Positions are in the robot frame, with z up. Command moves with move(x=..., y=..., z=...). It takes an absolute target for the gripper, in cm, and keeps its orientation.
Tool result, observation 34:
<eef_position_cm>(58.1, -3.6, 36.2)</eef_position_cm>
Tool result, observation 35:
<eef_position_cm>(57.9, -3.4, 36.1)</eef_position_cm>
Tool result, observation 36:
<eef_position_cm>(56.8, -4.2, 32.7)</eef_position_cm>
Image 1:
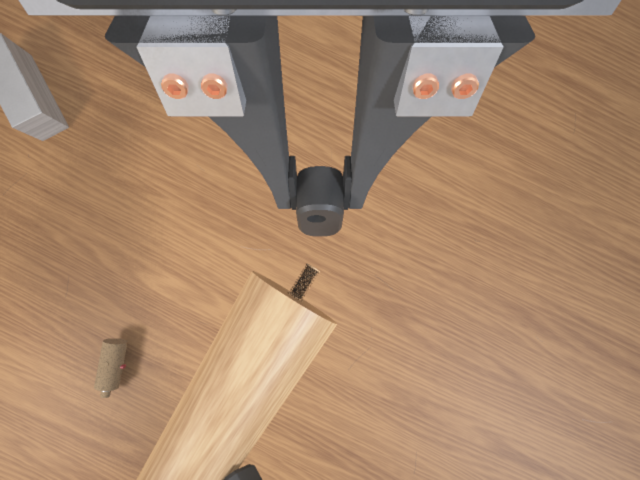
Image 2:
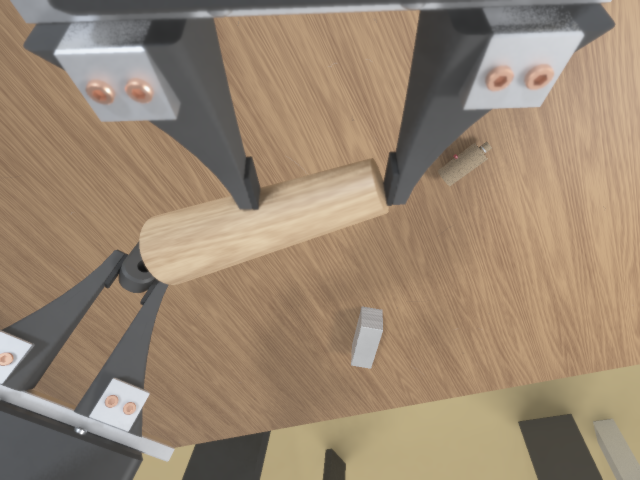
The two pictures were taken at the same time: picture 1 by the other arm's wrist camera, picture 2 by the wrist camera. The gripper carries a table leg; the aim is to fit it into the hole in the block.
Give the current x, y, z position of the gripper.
(56.8, -4.2, 32.7)
